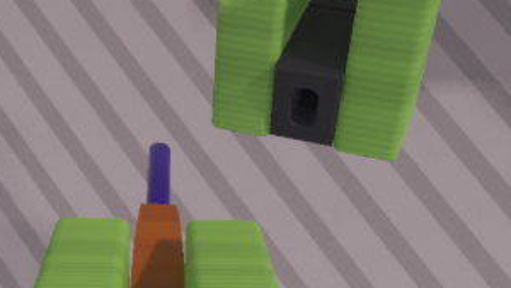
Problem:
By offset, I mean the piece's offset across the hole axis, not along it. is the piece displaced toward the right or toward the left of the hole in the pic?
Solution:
toward the left
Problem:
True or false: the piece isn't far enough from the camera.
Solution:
False
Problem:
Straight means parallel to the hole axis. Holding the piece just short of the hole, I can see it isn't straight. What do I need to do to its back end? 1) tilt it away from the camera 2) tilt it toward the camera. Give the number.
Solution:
1
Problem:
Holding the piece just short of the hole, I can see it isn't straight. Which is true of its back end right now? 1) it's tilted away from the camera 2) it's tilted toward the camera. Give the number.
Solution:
2
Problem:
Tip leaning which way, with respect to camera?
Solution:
Away from the camera.
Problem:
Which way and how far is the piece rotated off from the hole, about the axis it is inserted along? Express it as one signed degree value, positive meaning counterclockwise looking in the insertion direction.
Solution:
-5°
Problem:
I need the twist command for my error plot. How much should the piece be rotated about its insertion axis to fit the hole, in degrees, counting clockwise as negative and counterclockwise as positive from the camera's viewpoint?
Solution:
5°
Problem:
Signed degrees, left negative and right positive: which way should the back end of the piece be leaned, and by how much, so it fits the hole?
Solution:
-18°
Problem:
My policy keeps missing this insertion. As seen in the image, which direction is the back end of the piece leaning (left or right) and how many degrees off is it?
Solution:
Right, 18 degrees
